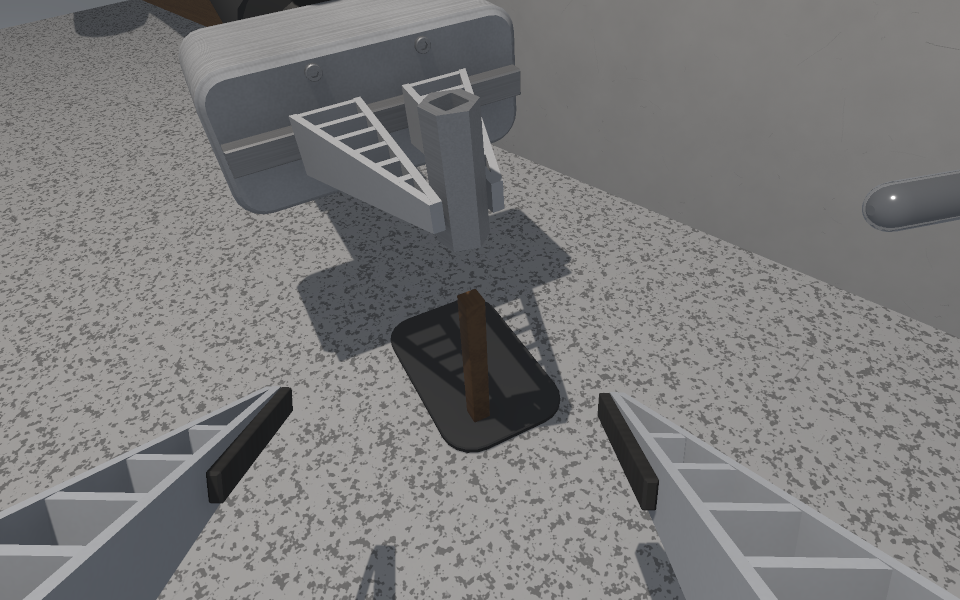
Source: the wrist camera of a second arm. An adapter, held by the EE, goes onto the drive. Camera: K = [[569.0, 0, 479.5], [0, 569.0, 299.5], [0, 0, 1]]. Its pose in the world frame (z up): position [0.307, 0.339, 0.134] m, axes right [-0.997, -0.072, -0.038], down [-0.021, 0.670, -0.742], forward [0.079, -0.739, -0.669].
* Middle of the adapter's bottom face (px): x=463, y=236
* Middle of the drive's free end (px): x=470, y=298
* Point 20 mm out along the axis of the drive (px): x=467, y=242
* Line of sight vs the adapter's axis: 54°
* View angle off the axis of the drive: 48°
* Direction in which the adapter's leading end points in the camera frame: [0.07, 0.73, 0.68]
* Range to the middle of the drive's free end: 16.7 cm
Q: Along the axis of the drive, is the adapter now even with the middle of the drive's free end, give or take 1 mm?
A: No
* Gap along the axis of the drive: 0.0237 m
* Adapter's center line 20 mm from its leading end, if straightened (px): x=459, y=168
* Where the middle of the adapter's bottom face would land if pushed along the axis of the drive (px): x=468, y=303
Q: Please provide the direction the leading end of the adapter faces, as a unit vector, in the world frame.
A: [-0.03, -0.02, -1.00]
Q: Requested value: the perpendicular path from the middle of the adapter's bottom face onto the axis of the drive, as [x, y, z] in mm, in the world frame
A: [-0.5, -2.4, 0.0]
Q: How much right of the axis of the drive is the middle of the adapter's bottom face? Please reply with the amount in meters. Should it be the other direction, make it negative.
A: -0.0008
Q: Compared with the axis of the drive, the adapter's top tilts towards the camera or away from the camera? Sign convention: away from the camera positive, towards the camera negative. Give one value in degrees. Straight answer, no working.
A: -1
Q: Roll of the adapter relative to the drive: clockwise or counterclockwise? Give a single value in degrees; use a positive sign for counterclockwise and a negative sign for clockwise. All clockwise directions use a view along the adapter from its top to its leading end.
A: 13
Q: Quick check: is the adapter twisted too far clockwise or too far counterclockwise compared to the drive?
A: counterclockwise
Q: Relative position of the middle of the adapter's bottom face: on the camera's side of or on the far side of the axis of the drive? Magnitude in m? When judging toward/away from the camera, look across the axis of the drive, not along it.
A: 0.0023 m to the camera's side
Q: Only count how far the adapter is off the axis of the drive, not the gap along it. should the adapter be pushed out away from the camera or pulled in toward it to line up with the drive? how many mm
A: pushed out away from the camera, 2.3 mm
